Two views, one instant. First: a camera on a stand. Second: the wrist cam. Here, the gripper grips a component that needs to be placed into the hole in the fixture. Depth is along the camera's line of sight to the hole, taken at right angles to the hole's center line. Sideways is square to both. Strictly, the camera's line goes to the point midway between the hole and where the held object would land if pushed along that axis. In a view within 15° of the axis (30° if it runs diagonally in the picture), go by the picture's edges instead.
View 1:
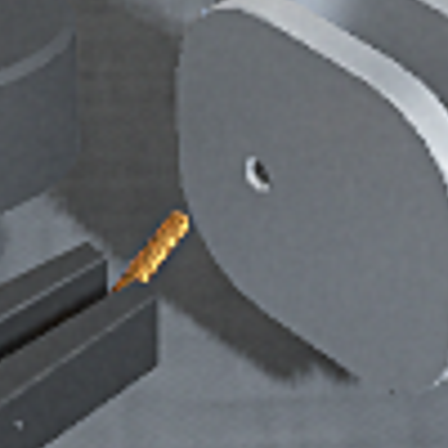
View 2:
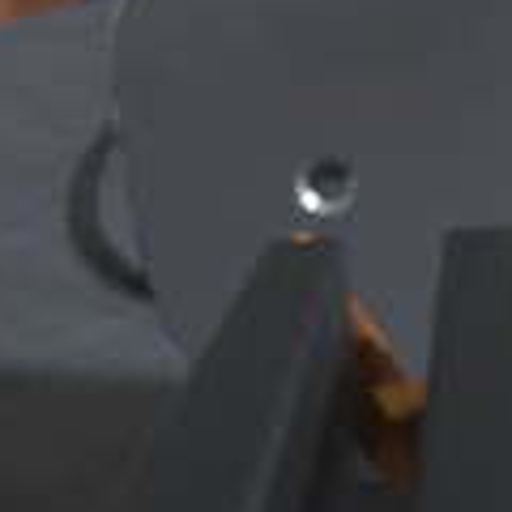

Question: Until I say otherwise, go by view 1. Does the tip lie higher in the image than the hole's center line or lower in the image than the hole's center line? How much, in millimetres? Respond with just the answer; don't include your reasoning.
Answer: higher, 0.1 mm

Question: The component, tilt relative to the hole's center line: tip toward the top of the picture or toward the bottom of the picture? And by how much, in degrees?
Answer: up, 16°

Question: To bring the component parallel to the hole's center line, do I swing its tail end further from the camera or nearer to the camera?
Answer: further

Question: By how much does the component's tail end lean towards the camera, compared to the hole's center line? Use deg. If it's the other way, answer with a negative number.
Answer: 14
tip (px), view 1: (179, 220)
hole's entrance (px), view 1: (257, 175)
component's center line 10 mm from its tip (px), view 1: (143, 266)
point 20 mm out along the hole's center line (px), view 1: (145, 241)
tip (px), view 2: (298, 253)
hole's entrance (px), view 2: (326, 184)
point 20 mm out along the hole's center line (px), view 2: (285, 290)
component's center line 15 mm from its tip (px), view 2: (354, 344)
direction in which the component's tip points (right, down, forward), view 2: [-0.37, -0.23, 0.90]
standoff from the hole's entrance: 14.0 mm
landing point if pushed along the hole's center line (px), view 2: (325, 184)
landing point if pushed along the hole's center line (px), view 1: (257, 175)

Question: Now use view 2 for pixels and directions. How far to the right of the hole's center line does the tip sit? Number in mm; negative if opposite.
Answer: -0.1
